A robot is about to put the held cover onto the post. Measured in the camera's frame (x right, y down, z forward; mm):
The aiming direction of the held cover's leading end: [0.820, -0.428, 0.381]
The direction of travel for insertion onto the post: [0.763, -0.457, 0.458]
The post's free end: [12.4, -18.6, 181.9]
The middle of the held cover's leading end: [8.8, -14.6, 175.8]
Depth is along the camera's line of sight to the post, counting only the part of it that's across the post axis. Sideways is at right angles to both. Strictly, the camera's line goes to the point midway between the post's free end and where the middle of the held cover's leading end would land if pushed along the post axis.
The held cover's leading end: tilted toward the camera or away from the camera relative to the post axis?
Toward
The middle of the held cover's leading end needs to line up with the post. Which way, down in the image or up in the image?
Up
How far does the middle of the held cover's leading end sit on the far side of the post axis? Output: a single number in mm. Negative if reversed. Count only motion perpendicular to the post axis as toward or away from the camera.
-3.1
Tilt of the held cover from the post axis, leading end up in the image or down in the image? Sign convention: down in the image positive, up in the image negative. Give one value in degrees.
3
